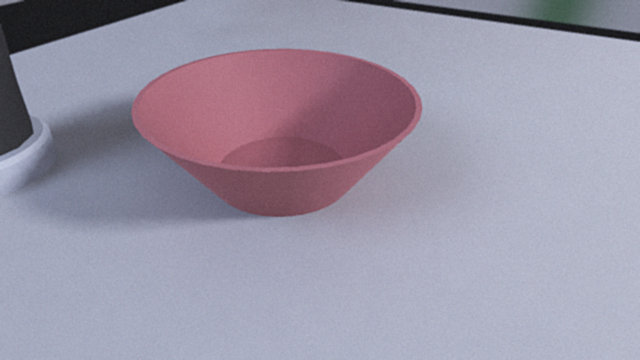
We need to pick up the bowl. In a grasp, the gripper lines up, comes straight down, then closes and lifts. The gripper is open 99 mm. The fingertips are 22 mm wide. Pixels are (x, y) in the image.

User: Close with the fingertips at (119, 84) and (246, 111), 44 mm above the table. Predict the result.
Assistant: It swings in the fingers, since they grip too far from its center of mass.
